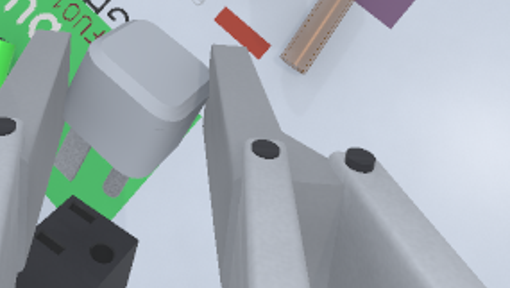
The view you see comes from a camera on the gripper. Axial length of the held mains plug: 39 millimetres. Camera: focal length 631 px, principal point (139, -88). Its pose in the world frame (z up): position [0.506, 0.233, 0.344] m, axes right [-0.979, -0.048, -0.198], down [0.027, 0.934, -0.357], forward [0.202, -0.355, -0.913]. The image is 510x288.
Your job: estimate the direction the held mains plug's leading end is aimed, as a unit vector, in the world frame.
[0.49, 0.64, -0.60]

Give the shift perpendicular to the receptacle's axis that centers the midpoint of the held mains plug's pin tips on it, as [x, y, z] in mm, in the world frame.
[-1.9, 5.5, 6.4]

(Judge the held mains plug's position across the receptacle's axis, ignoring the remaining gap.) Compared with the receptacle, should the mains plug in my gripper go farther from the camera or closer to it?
It should go closer to the camera.

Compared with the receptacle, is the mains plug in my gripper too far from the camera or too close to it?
It's too far from the camera.
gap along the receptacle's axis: 11.9 mm

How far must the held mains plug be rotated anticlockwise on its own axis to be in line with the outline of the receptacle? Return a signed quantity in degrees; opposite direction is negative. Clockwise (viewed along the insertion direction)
0.4
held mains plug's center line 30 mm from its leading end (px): (140, 88)
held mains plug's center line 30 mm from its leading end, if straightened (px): (117, 70)
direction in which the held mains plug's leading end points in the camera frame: [-0.39, 0.82, 0.42]

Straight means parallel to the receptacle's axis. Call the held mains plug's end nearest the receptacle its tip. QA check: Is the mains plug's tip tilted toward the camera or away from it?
The tip is tilted 7.1° away from the camera.

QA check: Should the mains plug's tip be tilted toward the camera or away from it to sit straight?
The tip should be tilted 7.1° toward the camera.
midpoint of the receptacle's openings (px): (83, 238)

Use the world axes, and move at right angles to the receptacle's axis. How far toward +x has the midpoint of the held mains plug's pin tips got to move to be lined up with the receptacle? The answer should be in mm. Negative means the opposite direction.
-1.9
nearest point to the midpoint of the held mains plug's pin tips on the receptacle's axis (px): (92, 199)

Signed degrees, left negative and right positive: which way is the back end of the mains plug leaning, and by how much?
+12.0°

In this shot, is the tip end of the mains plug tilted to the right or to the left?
It's tilted to the left.
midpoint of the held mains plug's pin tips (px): (93, 173)
